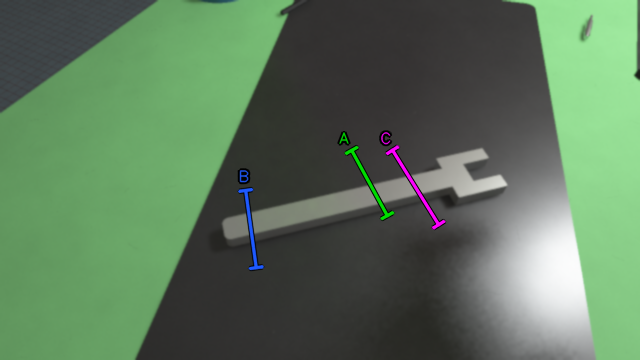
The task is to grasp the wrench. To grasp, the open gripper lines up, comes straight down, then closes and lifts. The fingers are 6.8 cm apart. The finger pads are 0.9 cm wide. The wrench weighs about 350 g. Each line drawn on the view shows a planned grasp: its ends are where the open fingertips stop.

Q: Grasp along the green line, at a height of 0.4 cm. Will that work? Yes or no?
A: Yes

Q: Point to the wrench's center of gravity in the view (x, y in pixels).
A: (378, 197)
